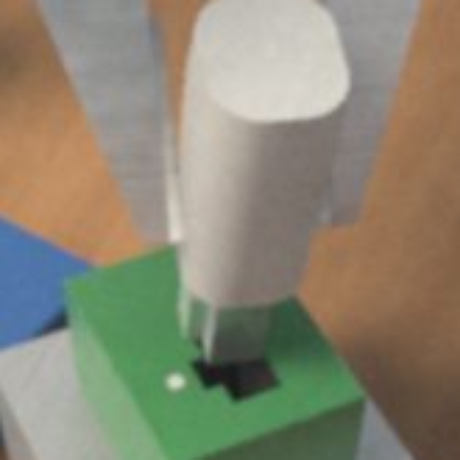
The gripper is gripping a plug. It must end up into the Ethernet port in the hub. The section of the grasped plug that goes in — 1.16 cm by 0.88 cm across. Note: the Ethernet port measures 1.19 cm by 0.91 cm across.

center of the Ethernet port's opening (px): (237, 361)
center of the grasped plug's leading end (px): (225, 322)
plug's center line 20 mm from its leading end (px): (242, 222)
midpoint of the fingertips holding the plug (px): (249, 233)
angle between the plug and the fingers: 45°
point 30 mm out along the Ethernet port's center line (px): (241, 163)
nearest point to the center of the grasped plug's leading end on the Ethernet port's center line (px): (238, 343)
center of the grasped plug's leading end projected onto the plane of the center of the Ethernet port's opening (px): (225, 340)
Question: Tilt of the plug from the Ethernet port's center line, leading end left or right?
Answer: left
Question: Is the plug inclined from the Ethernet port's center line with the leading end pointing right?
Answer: no
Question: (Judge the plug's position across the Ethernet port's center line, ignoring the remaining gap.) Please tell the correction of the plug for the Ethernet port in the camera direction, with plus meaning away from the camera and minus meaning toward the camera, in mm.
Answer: -4 mm
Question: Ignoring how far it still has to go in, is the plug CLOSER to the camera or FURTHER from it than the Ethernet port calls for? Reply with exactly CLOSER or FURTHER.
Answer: FURTHER
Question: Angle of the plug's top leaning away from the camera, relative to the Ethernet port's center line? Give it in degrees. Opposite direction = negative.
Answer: -12
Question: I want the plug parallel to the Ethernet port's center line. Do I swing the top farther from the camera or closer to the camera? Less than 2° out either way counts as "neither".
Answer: farther
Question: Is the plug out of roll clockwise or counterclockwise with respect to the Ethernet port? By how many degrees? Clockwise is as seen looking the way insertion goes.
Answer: 14° clockwise
